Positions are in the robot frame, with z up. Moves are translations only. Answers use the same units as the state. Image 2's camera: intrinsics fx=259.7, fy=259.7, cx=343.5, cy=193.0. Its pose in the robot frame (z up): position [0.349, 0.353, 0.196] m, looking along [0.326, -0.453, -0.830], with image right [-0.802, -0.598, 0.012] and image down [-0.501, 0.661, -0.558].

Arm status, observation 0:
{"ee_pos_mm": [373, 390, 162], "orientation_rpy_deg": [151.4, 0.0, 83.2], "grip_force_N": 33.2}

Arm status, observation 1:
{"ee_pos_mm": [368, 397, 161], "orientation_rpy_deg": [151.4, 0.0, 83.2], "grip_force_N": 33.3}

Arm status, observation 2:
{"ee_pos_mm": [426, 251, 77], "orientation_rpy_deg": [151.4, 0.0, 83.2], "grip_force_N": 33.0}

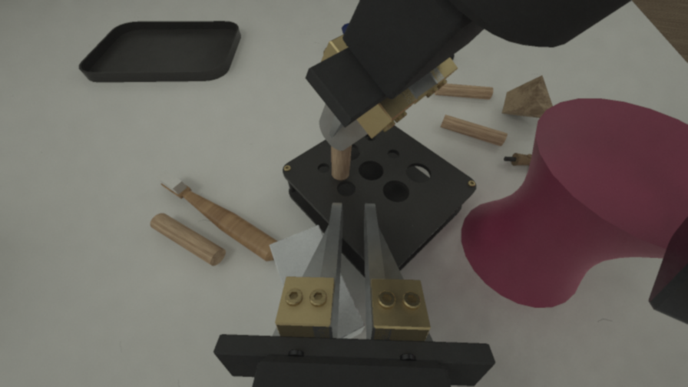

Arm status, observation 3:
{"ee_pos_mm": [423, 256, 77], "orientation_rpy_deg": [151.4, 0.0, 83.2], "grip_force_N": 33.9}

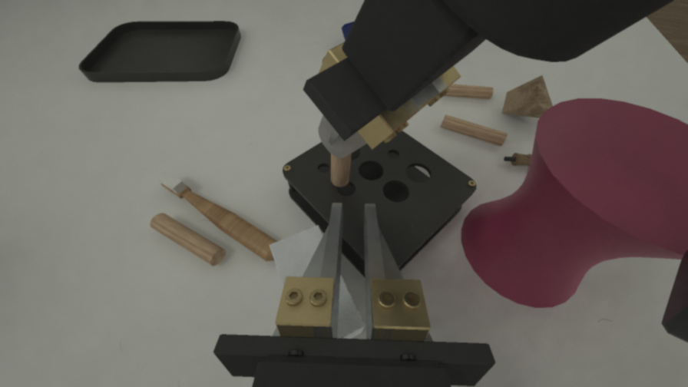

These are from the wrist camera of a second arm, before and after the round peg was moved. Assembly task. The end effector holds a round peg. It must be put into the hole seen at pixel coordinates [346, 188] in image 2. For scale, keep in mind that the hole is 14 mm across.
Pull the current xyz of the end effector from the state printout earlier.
[423, 256, 77]

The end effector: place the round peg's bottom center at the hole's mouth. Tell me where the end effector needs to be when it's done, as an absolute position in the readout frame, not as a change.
[415, 260, 77]

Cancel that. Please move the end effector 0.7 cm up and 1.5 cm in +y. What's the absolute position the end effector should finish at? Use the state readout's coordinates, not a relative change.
[423, 271, 84]

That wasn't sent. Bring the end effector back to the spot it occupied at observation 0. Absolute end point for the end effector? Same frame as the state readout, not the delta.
[373, 390, 162]
